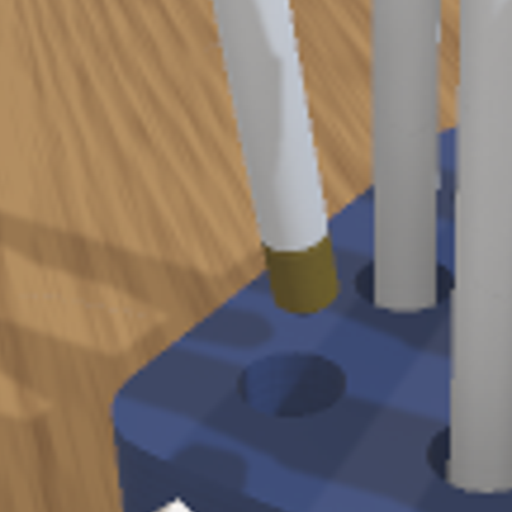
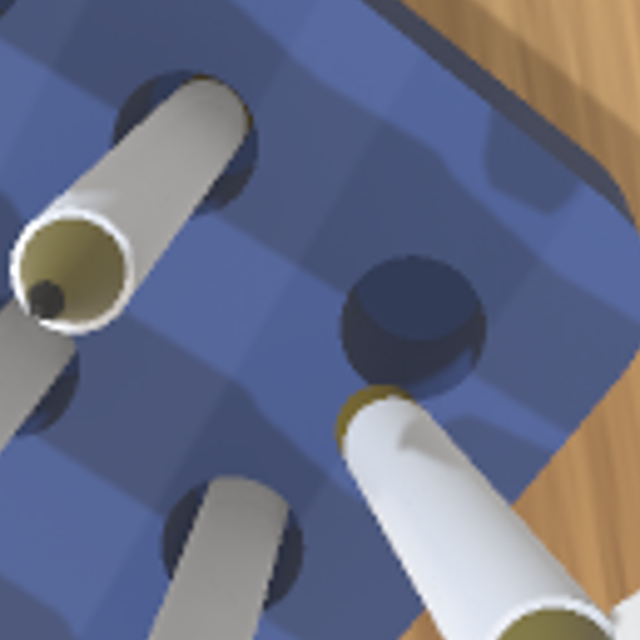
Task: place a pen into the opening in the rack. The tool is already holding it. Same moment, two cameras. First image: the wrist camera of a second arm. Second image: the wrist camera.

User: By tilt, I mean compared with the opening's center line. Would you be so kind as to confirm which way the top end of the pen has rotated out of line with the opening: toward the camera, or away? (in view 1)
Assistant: Toward
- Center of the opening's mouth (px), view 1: (291, 383)
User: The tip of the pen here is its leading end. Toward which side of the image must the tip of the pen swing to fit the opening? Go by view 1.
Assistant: Left
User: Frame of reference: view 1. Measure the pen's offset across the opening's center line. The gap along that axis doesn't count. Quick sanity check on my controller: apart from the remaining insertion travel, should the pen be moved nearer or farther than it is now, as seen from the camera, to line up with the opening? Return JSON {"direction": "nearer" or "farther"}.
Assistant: {"direction": "nearer"}
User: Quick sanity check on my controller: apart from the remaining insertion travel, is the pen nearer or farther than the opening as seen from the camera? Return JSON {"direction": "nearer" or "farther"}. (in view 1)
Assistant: {"direction": "farther"}
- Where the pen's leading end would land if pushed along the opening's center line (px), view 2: (383, 410)
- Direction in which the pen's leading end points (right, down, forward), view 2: [-0.06, -0.05, 1.00]
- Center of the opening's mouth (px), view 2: (412, 328)
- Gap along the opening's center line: 6.9 mm
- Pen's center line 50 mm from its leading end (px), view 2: (454, 534)
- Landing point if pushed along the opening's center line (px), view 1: (308, 346)
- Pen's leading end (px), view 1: (307, 298)
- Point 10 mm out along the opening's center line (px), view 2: (409, 351)
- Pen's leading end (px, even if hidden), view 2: (380, 429)
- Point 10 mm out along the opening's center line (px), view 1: (289, 312)
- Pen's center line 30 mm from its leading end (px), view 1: (266, 86)
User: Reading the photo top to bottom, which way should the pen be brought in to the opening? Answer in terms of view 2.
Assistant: Toward the top
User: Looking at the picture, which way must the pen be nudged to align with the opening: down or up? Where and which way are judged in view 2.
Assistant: Up
